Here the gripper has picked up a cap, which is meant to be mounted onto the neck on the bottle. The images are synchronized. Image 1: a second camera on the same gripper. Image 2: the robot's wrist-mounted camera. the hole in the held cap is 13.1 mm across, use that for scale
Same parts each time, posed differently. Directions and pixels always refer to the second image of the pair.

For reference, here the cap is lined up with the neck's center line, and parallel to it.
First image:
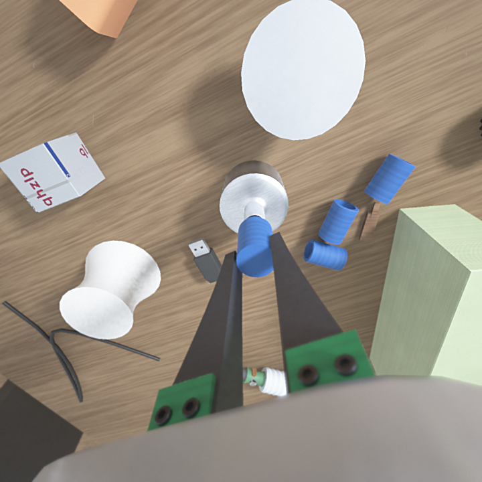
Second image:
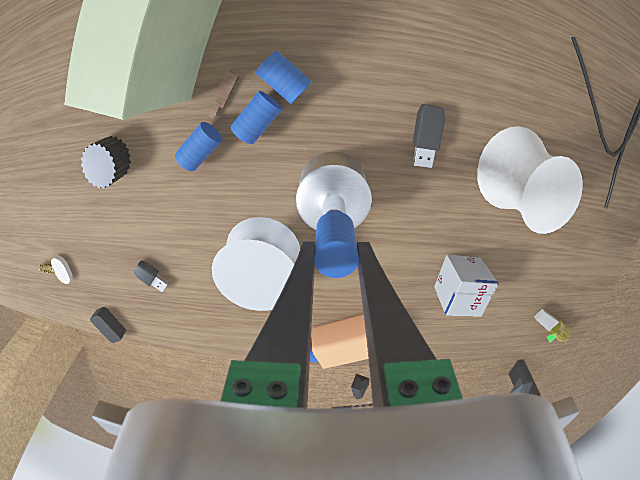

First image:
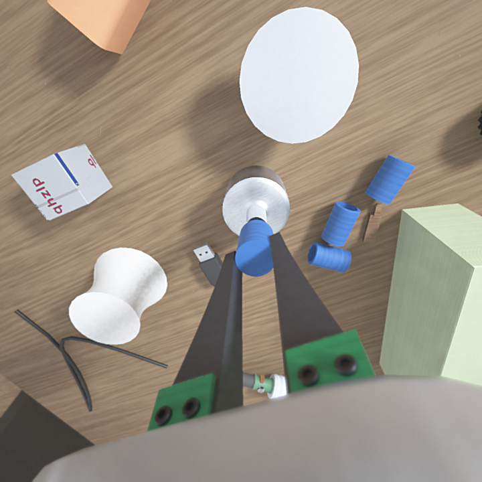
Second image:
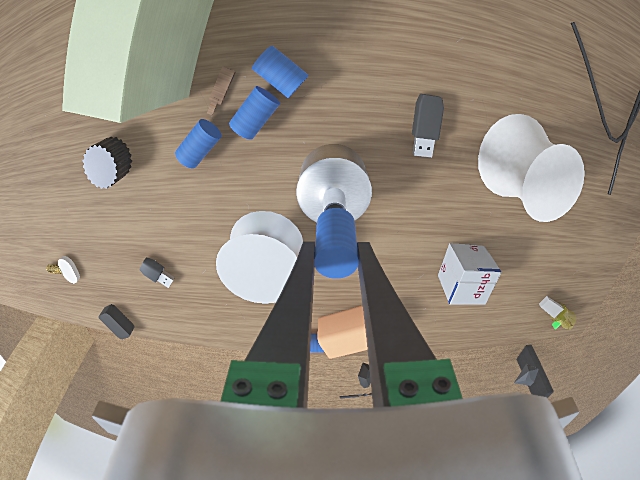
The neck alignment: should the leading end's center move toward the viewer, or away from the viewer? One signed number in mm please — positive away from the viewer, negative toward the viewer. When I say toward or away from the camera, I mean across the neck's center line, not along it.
0.2

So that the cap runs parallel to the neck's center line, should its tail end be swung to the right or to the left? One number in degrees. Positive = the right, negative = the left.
1

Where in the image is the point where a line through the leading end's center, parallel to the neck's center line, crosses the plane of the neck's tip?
(335, 212)

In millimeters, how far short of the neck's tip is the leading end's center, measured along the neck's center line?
10.8 mm

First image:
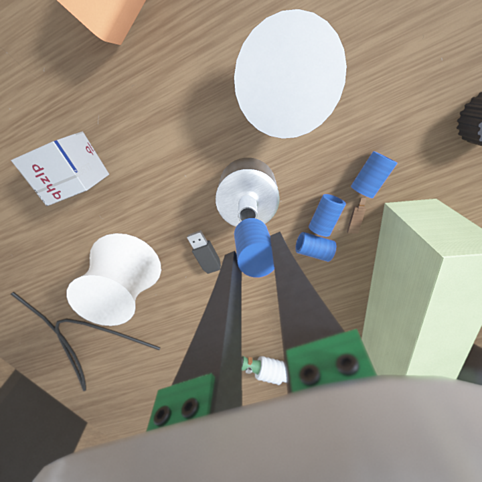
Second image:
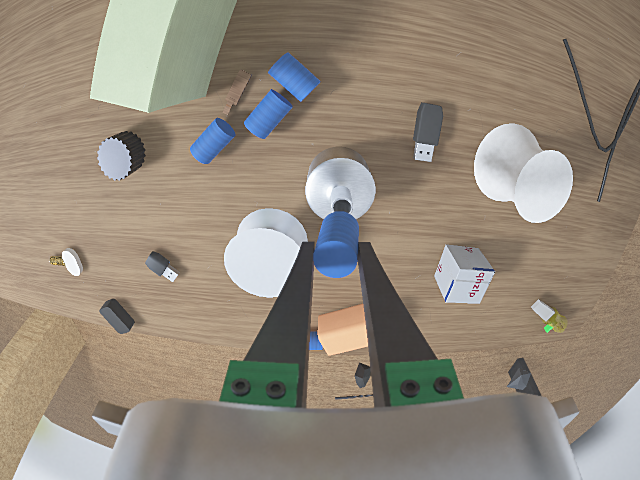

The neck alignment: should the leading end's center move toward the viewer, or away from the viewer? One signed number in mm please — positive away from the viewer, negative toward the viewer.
0.3

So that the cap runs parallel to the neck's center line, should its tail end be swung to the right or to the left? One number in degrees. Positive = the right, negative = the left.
7

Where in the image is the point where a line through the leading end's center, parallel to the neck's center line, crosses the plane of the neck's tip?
(338, 207)

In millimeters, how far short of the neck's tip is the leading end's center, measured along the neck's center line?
22.9 mm
